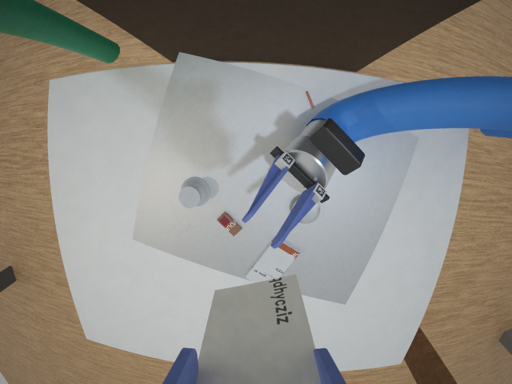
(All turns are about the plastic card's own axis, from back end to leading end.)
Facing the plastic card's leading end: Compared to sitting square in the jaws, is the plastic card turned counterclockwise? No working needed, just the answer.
no
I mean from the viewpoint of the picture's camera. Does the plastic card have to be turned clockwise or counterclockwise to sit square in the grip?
clockwise
